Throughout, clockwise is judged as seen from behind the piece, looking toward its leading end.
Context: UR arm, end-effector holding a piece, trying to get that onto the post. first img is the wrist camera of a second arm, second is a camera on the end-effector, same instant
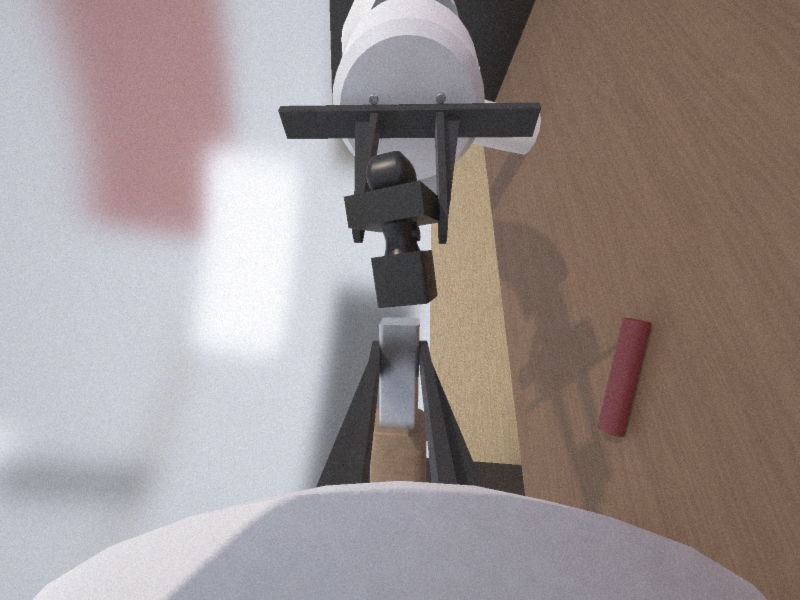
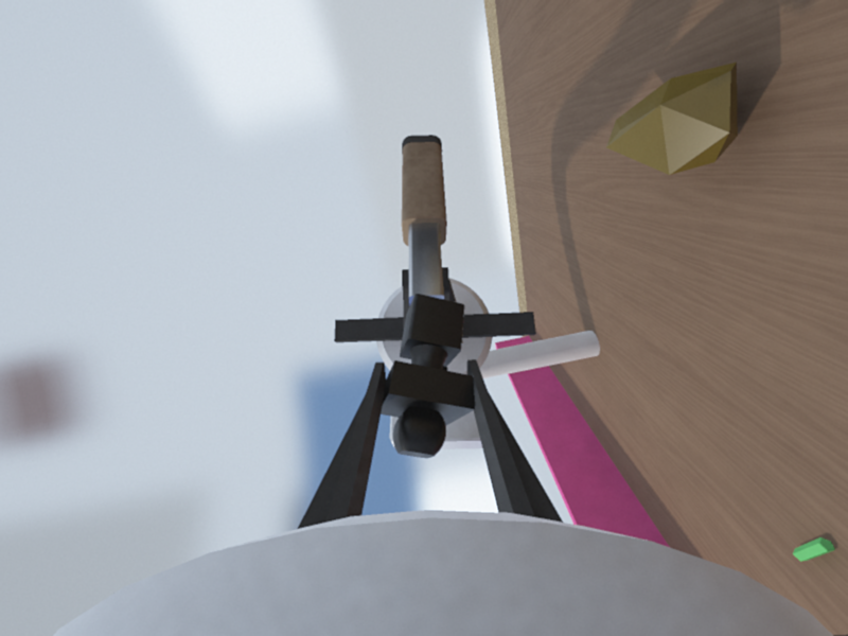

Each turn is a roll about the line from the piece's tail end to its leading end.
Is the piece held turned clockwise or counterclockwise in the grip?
Clockwise

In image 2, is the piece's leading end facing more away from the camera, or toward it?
Away
